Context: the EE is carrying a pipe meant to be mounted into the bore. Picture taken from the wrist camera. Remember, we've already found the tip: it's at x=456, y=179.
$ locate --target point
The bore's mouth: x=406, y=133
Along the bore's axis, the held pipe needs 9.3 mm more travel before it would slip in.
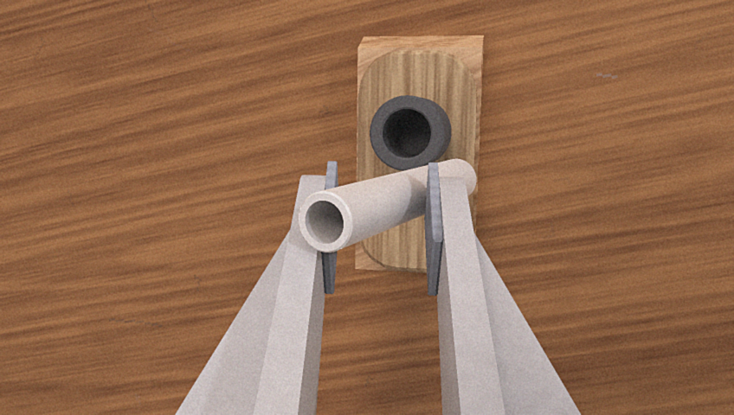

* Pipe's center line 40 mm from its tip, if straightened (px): x=429, y=205

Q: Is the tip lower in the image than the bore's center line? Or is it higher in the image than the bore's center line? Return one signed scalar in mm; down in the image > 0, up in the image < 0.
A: 8.2

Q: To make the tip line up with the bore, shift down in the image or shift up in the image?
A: Up
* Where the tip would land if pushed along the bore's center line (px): x=460, y=175
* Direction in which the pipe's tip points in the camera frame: [0.44, -0.14, 0.89]

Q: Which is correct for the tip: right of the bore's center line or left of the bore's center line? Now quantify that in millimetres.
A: Right, 10.9 mm

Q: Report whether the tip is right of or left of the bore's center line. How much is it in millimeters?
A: Right, 10.9 mm

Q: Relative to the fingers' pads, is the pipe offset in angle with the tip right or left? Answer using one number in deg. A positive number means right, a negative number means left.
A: 25
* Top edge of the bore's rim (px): x=406, y=108

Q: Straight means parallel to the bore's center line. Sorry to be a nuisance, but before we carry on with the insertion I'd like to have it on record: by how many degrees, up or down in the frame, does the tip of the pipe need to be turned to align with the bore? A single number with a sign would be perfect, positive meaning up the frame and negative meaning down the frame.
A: -2°
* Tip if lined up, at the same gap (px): x=398, y=134
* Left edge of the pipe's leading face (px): x=437, y=178
